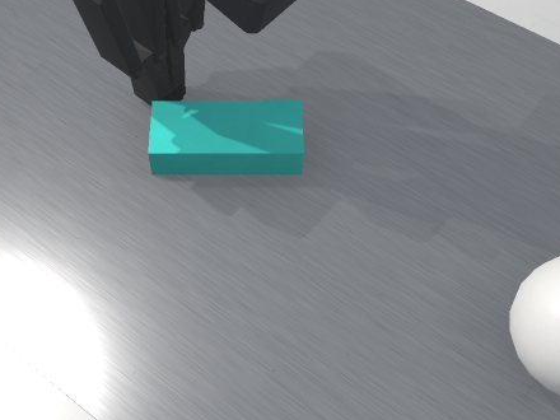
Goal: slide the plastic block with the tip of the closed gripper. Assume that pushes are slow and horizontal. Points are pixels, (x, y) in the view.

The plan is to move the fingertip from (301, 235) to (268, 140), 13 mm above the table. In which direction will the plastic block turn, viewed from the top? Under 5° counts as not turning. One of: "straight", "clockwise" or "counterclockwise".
counterclockwise
